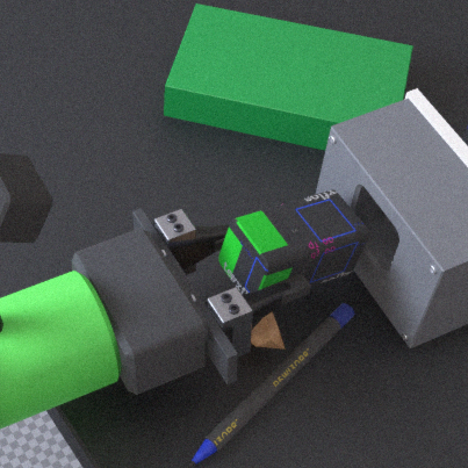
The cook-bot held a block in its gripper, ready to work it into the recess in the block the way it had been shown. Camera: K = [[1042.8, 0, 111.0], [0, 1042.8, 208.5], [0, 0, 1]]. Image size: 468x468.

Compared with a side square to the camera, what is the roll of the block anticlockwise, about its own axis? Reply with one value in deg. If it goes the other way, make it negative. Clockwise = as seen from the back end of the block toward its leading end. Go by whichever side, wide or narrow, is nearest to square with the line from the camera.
33
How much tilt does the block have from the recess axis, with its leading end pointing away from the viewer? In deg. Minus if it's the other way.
11
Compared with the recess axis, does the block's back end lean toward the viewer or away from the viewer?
toward
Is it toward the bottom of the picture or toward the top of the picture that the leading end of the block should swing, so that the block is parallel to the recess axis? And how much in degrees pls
up, 3 deg
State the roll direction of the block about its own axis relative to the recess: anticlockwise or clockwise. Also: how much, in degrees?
anticlockwise, 1 deg
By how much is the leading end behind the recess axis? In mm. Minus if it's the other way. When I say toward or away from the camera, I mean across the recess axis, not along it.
9.4
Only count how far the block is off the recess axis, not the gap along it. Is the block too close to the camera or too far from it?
Too far
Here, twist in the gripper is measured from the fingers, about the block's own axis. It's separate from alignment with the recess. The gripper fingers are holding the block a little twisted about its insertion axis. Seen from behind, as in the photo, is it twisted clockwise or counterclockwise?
Clockwise
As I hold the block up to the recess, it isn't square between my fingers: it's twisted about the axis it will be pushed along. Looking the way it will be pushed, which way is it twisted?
Clockwise
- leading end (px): (342, 231)
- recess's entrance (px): (372, 230)
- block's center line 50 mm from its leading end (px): (269, 254)
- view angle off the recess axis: 63 deg
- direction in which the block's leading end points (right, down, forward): [0.88, -0.24, 0.41]
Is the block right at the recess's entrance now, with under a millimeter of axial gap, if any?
no
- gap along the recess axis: 12.4 mm
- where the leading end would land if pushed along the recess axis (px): (361, 223)
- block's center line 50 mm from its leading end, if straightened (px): (264, 262)
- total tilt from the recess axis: 11 deg
